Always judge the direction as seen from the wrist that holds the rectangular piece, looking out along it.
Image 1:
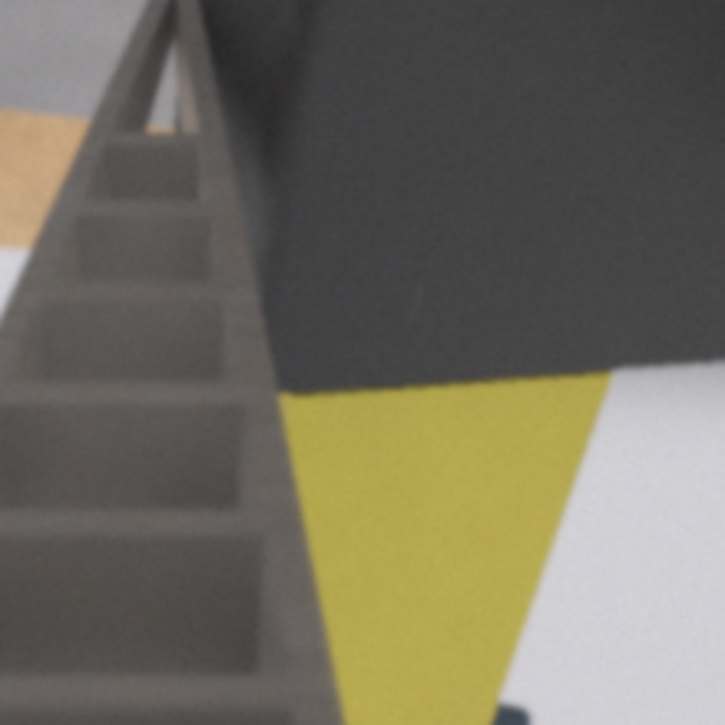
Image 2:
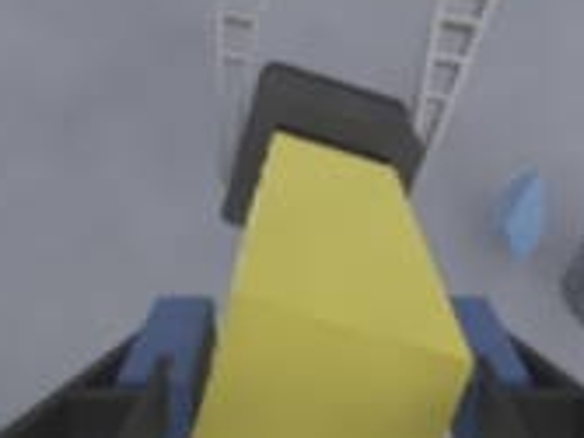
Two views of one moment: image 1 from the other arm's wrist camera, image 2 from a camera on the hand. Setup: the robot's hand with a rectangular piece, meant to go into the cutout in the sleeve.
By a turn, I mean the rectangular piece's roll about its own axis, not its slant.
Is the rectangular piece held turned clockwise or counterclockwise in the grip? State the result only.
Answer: Clockwise
